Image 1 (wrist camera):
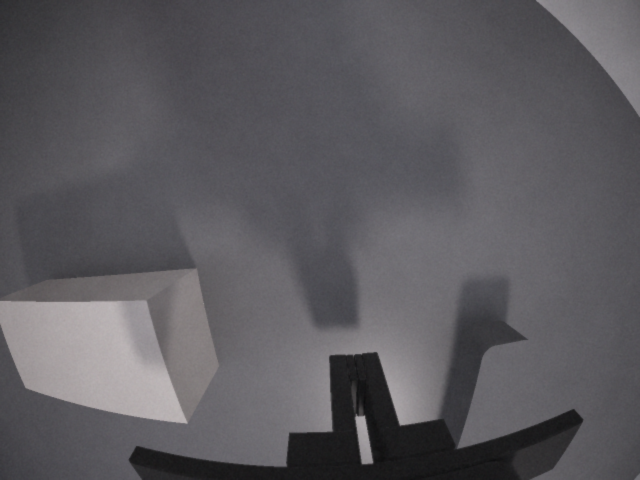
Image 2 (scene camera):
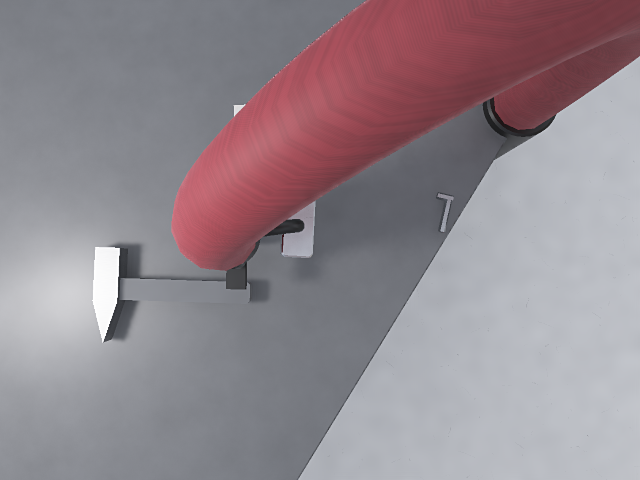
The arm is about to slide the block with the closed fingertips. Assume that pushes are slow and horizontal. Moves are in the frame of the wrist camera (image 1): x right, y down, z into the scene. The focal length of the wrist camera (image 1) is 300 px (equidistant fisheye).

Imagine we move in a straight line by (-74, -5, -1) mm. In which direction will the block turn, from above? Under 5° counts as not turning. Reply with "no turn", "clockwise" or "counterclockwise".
no turn

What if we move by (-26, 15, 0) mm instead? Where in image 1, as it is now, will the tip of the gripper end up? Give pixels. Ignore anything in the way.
(284, 406)
